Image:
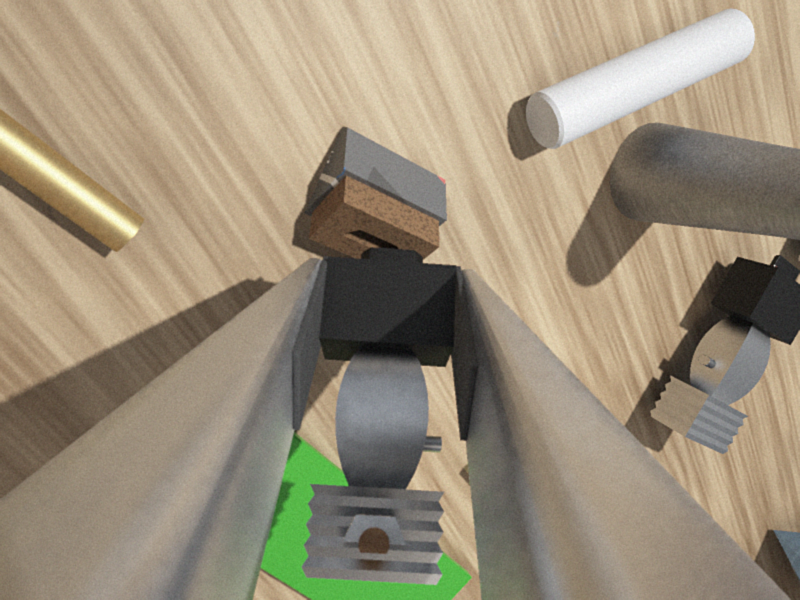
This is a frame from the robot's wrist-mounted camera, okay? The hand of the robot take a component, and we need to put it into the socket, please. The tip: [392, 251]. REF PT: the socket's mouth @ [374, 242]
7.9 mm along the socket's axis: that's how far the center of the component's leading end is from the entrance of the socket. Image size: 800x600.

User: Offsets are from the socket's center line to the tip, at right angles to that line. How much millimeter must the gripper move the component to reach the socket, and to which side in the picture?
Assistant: 4.3 mm to the left
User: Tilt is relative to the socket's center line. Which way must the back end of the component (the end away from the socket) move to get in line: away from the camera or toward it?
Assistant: Toward it
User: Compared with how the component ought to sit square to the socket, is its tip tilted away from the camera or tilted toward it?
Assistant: Toward it
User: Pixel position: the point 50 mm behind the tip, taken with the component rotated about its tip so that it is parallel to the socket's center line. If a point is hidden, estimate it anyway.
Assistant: [387, 463]
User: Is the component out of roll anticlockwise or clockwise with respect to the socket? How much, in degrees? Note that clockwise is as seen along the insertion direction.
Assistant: Anticlockwise, 33°
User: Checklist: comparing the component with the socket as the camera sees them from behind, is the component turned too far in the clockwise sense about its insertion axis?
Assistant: No
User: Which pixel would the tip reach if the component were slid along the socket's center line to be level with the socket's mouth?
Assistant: [393, 225]
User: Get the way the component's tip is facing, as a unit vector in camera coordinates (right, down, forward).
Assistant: [0.05, -0.93, 0.36]
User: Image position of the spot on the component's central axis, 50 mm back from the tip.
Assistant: [378, 473]
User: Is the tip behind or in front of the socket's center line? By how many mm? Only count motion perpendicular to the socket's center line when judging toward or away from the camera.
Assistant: In front, 7.1 mm
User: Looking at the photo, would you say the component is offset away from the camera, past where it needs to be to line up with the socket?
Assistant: No
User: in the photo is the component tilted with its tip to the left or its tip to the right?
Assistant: right
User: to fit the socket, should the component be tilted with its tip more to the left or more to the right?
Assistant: left
